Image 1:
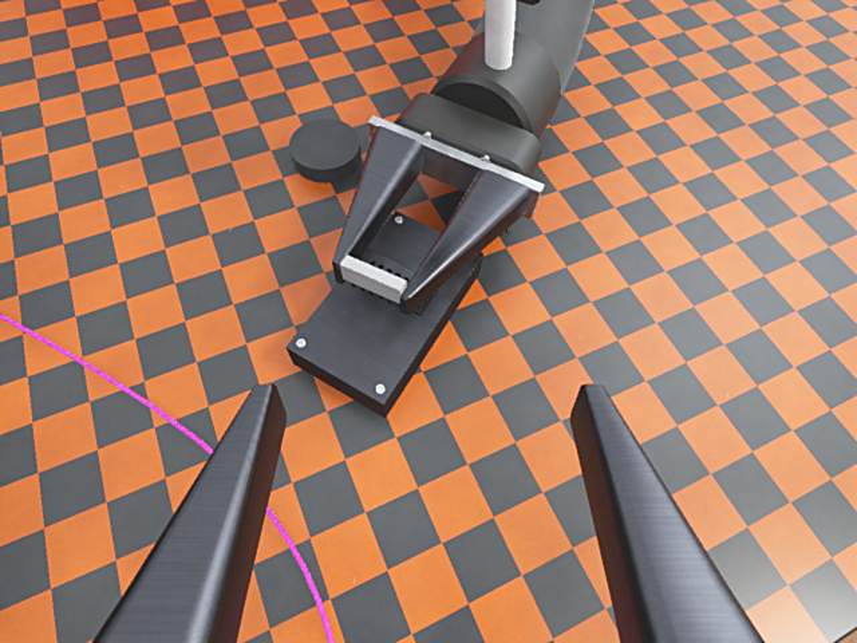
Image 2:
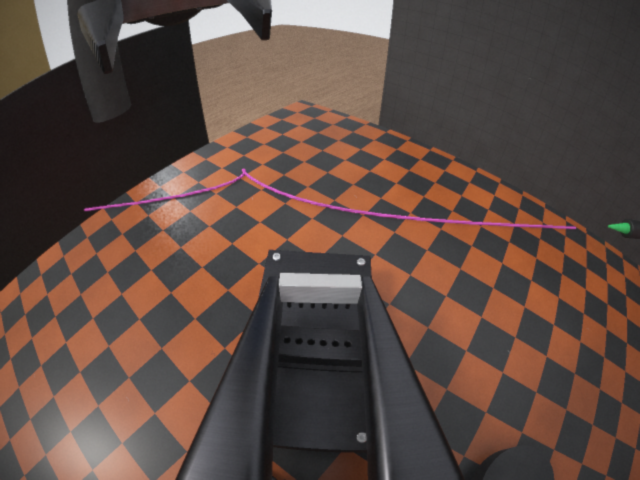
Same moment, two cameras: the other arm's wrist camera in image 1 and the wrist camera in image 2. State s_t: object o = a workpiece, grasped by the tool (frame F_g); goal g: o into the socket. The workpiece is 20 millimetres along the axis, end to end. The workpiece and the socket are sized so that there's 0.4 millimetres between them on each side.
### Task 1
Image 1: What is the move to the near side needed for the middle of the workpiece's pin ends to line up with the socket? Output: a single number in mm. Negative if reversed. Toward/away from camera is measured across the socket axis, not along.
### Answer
-13
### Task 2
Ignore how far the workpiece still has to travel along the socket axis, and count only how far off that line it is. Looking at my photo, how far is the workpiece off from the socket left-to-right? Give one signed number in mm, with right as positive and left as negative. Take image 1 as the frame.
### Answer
-9 mm
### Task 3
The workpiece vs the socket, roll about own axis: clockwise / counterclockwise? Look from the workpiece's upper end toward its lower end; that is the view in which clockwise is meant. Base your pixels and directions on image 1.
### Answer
Counterclockwise
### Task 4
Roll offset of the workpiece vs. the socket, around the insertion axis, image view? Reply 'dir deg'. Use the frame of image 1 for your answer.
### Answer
ccw 4
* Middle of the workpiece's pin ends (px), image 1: (376, 295)
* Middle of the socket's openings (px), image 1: (393, 273)
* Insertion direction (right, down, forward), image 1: [-0.03, 0.47, 0.88]
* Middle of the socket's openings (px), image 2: (317, 342)
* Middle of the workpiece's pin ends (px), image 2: (318, 306)
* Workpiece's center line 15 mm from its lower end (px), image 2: (320, 287)
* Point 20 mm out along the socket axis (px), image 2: (318, 320)
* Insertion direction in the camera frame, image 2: [-0.02, 0.68, 0.74]
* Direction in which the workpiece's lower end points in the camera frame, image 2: [-0.05, 0.68, 0.73]
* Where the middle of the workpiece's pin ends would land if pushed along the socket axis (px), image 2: (318, 308)
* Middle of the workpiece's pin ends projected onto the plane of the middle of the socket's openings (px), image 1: (376, 297)
